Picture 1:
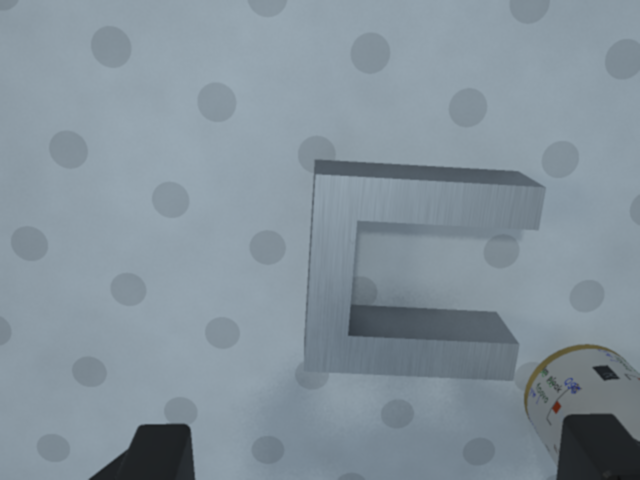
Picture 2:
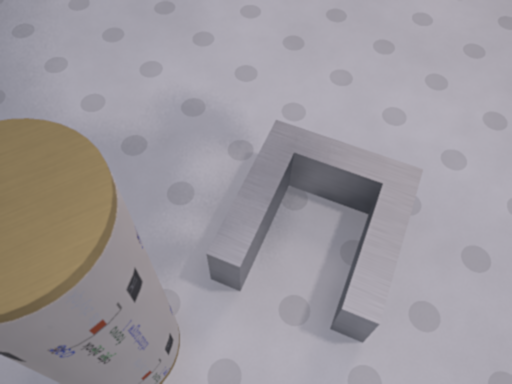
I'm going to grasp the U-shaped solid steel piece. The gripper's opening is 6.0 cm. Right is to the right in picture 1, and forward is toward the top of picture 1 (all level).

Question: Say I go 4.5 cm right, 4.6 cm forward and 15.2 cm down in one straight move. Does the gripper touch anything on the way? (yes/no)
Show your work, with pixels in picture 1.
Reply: Path of the gripper's tip: [376, 466] to [456, 102]
Height above the table: 17.5 cm to 2.3 cm
Nothing is in the way.
Answer: no
